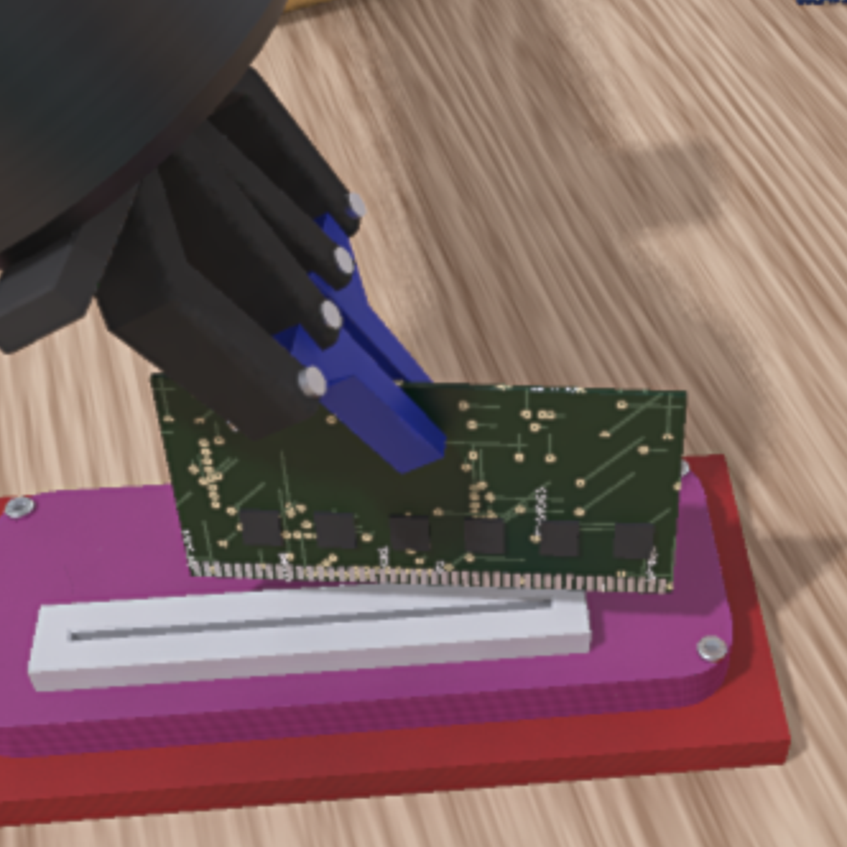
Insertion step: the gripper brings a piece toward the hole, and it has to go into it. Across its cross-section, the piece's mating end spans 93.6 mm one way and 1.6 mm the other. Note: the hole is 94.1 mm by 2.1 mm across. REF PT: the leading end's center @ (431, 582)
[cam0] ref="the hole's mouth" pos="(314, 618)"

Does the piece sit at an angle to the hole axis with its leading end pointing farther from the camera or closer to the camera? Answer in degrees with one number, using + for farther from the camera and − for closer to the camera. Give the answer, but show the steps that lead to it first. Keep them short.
If it were straight, the piece would be seen about 38° from end-on
It's seen about 47° from end-on
Its top leans 47 - 38 = 9° farther from the camera, so its leading end points closer to the camera
=> -9
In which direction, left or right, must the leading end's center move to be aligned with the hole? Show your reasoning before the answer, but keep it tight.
Leading end at (431, 582), hole at (314, 618)
Gap along the axis ≈ 8.7 mm
Pushed straight in, it lands at (433, 610)
Its miss has a component of 119.0 px right
Scale that way ≈ 5.11 px/mm
Offset = 119.0 / 5.11 = 23.3 mm
=> Left
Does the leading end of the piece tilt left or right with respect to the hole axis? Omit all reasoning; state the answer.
Left
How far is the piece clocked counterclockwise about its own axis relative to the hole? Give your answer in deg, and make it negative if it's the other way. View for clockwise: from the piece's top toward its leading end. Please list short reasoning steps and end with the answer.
Across its leading end, its midline runs from (203, 574) to (659, 591)
Matched to the hole, that would run from (198, 596) to (657, 569)
So it's rolled about 8° clockwise
=> -8
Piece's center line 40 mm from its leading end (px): (420, 418)
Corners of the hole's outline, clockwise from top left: (81, 629), (542, 598), (543, 606), (79, 638)
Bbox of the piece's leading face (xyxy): [202, 571, 659, 594]
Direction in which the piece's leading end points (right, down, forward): [-0.02, 0.79, 0.62]
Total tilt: 8°
